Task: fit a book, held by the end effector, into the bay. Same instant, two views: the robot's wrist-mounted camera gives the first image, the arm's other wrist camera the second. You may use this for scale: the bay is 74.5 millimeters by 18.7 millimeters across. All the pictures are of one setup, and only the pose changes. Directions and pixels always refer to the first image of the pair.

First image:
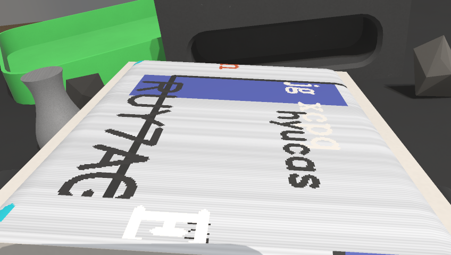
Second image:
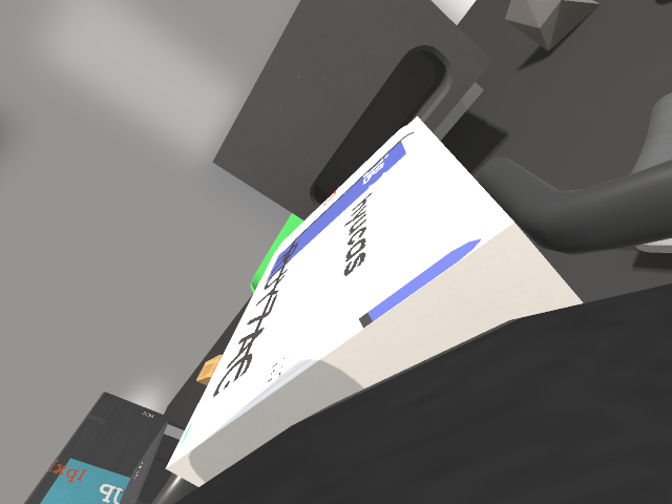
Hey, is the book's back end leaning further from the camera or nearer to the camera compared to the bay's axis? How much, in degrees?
nearer, 5°

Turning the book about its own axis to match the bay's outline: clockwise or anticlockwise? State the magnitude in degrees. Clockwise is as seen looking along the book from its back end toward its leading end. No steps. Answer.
anticlockwise, 9°

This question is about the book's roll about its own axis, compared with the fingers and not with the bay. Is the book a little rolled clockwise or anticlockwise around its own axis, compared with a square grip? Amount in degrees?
0°

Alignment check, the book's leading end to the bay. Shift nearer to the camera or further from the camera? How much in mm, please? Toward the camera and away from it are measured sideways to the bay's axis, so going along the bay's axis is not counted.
nearer, 0.4 mm
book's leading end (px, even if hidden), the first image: (234, 88)
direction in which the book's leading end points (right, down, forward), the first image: [0.05, -0.44, 0.90]

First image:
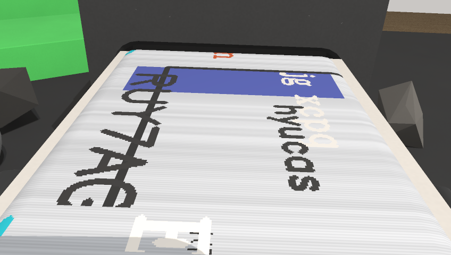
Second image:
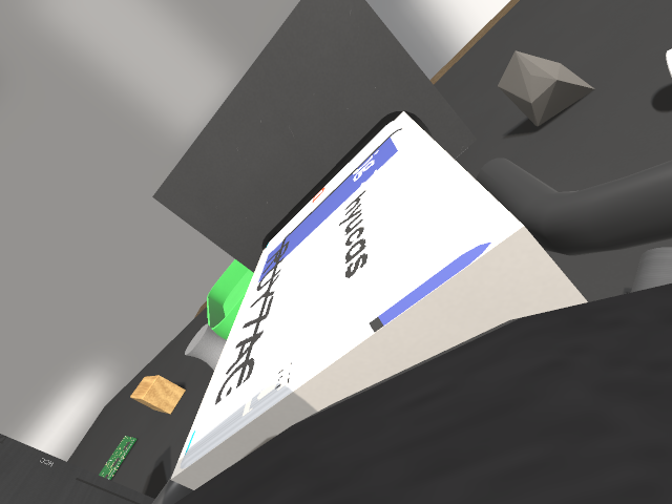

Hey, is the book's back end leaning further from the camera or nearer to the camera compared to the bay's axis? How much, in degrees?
0°

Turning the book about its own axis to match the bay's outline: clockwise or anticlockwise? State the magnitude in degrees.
0°

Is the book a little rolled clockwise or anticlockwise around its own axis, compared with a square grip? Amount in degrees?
0°

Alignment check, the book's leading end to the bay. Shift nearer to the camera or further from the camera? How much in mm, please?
further, 0.2 mm
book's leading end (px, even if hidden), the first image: (228, 77)
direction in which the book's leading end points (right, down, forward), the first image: [0.02, -0.50, 0.87]
